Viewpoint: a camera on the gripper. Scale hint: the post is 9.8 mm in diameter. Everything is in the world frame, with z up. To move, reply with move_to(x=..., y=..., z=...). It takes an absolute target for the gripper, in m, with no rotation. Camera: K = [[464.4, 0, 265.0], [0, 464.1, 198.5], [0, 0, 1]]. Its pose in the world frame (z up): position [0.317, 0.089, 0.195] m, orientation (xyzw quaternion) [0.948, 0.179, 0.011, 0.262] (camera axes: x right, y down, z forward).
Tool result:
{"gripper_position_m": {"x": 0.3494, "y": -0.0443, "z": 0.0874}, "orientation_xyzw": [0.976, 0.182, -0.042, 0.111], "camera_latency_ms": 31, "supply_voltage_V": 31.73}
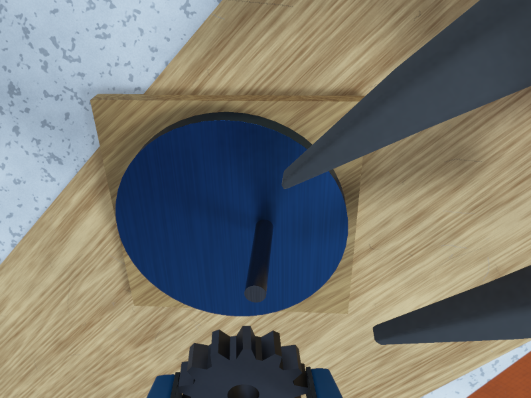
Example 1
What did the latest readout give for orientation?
[0.976, 0.182, -0.042, 0.111]
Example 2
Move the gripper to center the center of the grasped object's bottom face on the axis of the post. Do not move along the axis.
move_to(x=0.3511, y=-0.0486, z=0.0874)
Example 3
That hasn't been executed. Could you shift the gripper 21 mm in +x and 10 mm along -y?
move_to(x=0.3704, y=-0.0543, z=0.0874)
